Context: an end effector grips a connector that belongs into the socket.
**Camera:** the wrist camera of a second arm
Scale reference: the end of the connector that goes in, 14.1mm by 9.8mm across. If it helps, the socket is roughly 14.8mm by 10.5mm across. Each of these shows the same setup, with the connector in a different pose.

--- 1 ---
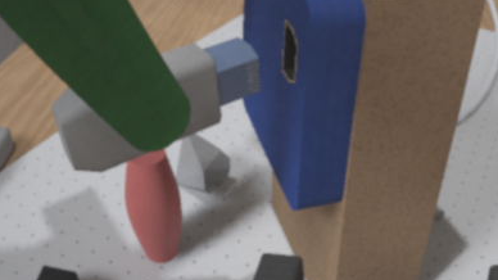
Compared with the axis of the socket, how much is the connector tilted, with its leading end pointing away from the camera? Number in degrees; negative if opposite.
14
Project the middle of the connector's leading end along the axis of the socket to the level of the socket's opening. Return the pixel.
(289, 63)

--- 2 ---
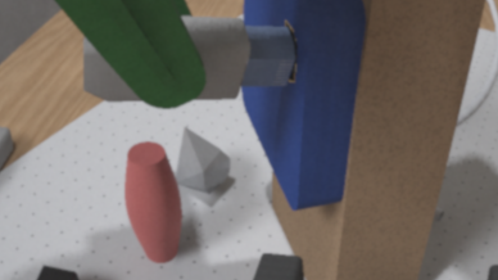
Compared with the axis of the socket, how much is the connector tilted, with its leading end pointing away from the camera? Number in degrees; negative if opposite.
5
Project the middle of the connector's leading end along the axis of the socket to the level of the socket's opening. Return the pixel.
(292, 59)

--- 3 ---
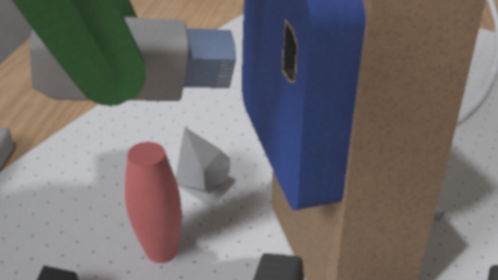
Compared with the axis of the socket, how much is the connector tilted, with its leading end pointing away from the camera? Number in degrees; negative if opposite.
4
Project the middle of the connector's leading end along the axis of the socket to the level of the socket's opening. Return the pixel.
(285, 57)

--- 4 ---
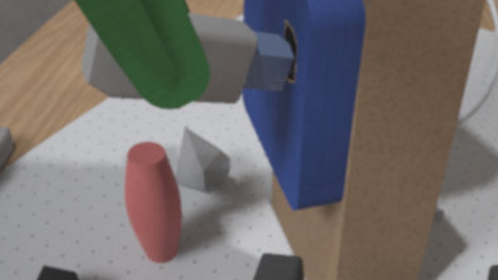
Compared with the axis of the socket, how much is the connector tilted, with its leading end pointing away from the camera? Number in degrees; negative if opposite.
19
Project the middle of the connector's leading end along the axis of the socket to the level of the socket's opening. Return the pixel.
(288, 65)

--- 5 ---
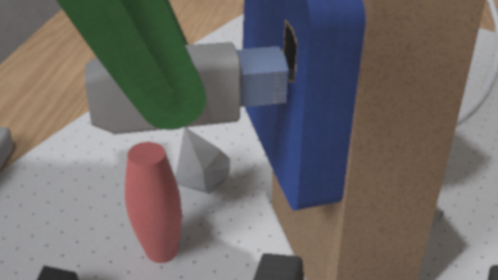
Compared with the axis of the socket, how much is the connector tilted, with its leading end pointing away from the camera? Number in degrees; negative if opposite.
-1
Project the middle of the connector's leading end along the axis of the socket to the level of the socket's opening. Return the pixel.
(288, 77)

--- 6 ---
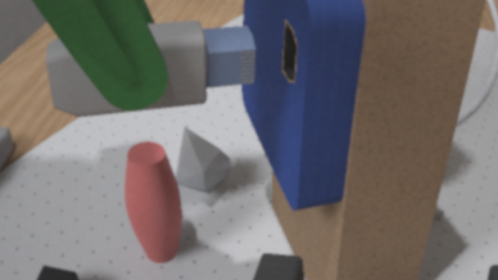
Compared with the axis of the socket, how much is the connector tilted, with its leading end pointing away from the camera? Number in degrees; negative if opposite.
0
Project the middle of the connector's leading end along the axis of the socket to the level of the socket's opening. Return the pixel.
(289, 54)

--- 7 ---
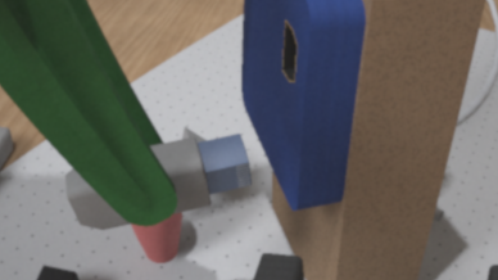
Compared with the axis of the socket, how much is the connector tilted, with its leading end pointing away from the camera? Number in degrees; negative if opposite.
-4
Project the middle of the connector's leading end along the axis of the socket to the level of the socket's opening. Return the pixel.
(284, 155)

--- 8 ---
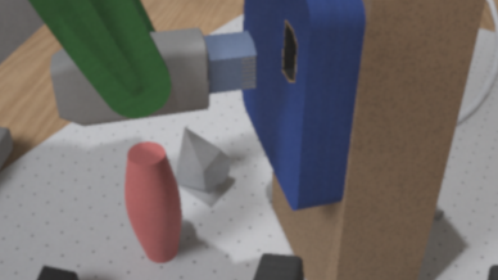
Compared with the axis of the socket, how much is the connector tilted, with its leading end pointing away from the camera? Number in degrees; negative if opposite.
0
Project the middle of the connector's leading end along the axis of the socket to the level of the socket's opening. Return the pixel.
(288, 59)
